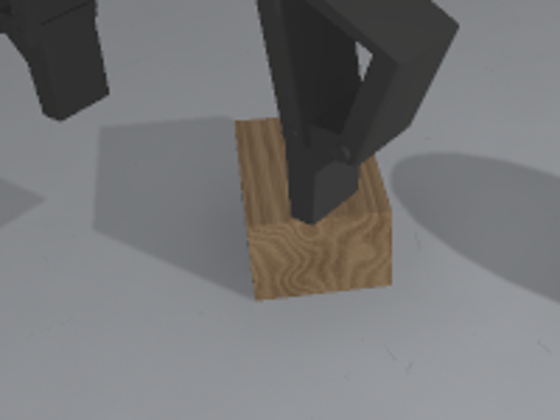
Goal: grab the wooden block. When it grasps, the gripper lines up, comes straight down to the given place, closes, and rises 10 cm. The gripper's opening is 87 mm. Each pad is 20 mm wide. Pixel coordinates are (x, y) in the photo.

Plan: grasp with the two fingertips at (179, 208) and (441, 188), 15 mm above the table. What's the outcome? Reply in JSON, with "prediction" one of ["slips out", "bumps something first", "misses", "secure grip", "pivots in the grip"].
{"prediction": "secure grip"}
